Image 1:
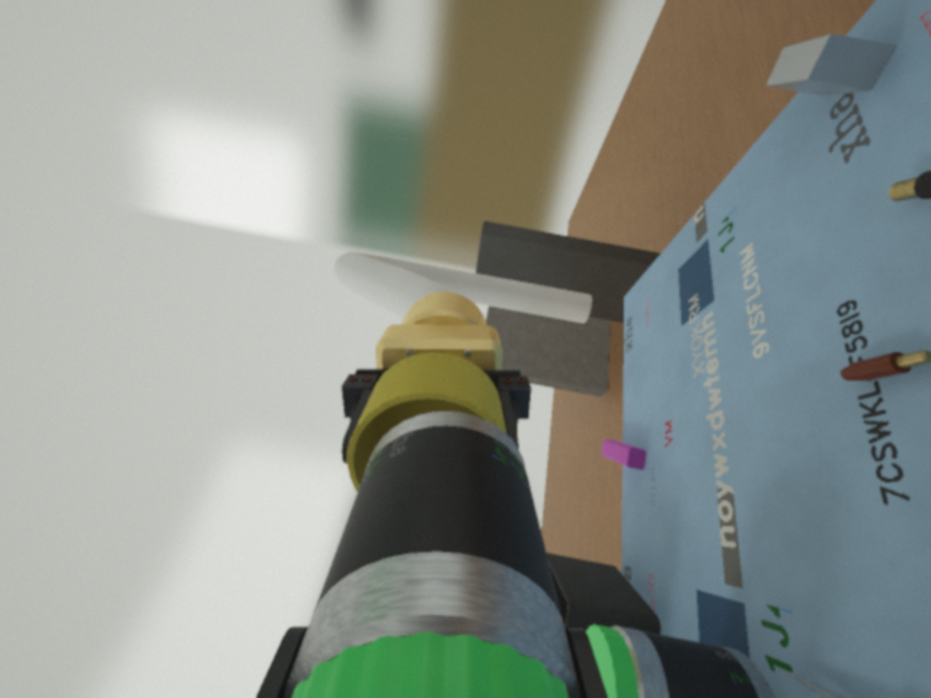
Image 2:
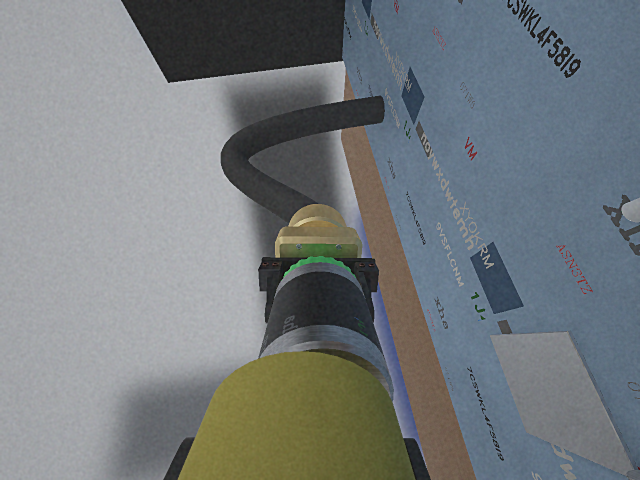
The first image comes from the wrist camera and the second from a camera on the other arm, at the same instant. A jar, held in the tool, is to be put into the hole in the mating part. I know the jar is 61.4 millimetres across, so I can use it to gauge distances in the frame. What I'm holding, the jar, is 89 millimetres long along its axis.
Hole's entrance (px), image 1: (429, 466)
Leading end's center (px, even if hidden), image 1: (447, 478)
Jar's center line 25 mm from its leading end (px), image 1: (444, 528)
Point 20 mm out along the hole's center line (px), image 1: (425, 500)
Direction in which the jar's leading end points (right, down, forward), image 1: [-0.01, -0.35, 0.94]
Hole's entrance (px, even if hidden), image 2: (302, 424)
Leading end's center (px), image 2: (322, 403)
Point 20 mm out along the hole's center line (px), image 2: (304, 380)
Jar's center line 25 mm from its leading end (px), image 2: (320, 358)
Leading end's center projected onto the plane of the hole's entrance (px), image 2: (322, 431)
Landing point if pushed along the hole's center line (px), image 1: (448, 459)
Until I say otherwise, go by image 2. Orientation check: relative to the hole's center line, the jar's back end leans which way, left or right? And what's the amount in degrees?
0°
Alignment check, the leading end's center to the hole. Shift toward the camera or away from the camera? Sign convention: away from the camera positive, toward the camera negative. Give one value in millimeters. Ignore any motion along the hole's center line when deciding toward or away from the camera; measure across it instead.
-3
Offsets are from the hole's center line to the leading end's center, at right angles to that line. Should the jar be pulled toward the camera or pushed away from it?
pulled
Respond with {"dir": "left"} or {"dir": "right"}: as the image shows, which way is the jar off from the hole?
{"dir": "right"}
